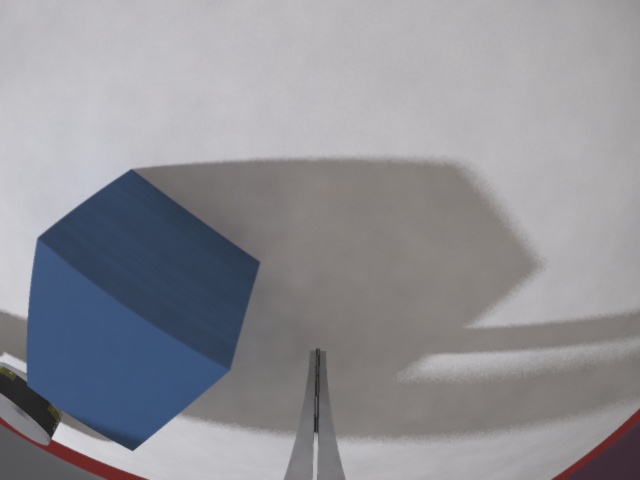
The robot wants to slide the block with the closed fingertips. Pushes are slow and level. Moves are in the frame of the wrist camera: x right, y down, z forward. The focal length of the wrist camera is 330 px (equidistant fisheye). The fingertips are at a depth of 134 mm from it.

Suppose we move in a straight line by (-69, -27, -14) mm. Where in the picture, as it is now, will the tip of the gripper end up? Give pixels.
(147, 300)

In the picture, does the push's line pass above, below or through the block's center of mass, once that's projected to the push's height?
Above it

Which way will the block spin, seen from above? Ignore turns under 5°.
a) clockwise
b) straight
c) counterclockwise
c

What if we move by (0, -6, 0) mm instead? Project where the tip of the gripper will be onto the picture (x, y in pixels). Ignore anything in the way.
(317, 347)
